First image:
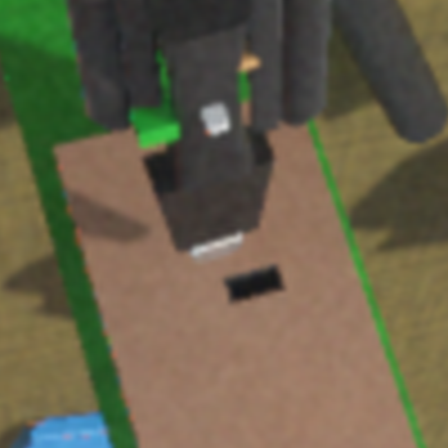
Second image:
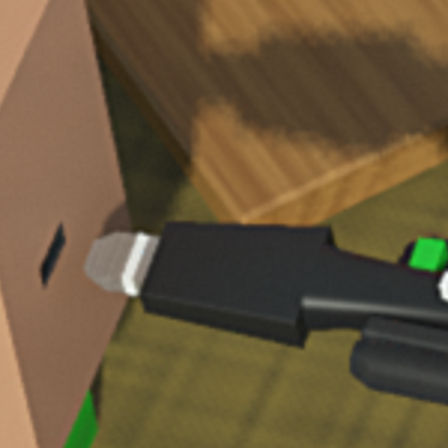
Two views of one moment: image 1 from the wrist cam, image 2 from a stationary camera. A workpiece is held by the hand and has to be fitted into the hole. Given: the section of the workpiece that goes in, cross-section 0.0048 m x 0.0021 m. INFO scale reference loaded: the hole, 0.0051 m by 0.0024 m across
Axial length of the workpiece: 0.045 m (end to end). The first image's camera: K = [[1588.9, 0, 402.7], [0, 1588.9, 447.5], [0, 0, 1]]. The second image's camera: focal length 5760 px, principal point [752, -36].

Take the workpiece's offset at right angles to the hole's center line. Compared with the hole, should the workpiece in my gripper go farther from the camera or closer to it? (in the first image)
It should go closer to the camera.
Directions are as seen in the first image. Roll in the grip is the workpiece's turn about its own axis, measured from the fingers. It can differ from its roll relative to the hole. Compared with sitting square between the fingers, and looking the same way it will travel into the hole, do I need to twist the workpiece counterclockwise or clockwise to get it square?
clockwise
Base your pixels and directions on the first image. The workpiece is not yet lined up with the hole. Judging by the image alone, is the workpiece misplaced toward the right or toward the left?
Toward the left
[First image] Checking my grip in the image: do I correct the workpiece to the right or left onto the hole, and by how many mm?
Right, 3.7 mm
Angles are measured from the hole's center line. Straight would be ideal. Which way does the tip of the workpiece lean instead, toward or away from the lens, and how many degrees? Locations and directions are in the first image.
Away from the lens, 3°
